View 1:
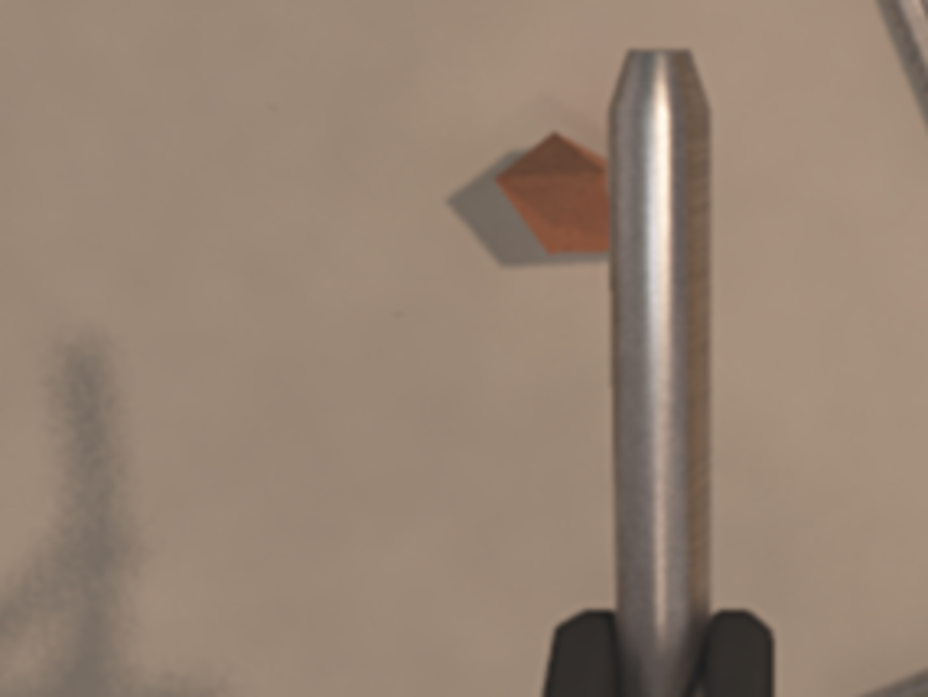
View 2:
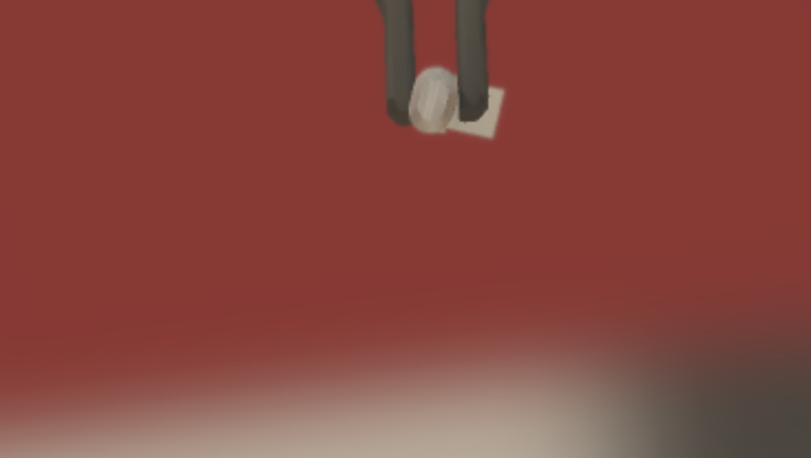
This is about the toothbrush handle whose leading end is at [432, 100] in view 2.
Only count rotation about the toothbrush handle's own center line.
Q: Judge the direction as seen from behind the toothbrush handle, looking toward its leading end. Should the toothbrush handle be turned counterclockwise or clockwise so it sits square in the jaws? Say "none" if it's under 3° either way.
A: Clockwise
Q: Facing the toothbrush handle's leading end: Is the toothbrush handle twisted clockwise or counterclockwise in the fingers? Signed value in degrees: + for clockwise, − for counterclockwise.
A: 15
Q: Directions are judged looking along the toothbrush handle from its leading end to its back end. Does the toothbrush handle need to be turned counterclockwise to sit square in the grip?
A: Yes
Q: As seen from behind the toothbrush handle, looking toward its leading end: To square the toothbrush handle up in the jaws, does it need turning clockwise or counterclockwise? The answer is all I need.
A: Clockwise
